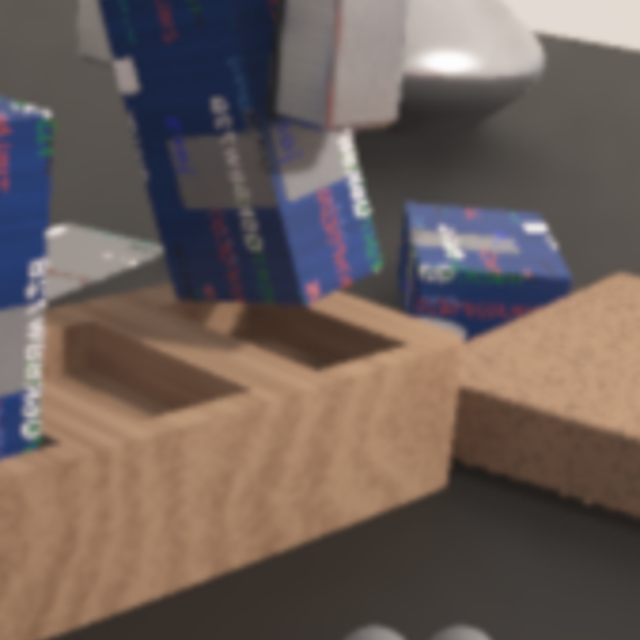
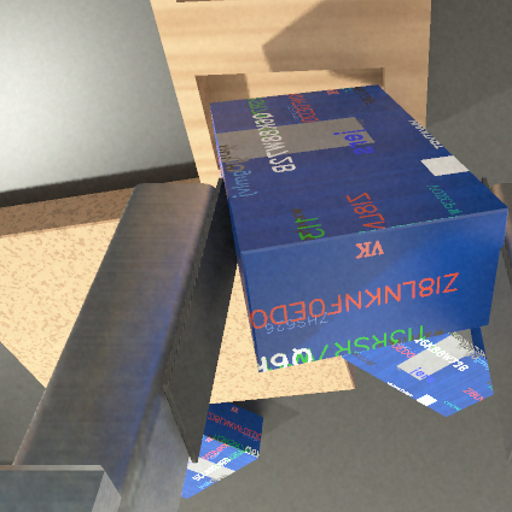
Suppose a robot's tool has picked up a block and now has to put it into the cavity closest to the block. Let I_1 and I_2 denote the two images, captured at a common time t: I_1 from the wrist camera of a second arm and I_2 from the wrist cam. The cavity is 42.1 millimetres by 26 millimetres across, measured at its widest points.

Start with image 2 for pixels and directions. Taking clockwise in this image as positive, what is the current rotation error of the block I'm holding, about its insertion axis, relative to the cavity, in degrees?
+3°

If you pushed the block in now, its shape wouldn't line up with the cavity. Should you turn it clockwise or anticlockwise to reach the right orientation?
Turn it anticlockwise.

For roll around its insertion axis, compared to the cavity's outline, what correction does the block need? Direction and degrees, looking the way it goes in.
Counterclockwise 3°

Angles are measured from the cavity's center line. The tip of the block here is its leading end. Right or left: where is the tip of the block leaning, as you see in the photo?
left

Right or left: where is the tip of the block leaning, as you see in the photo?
left

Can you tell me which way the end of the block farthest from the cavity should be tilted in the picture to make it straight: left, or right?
Left

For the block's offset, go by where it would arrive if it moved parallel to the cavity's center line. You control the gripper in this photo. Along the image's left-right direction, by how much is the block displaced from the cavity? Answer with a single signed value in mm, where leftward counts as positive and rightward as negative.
-1.3 mm

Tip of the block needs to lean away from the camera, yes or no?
No

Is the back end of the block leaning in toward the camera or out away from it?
toward

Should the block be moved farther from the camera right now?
Yes
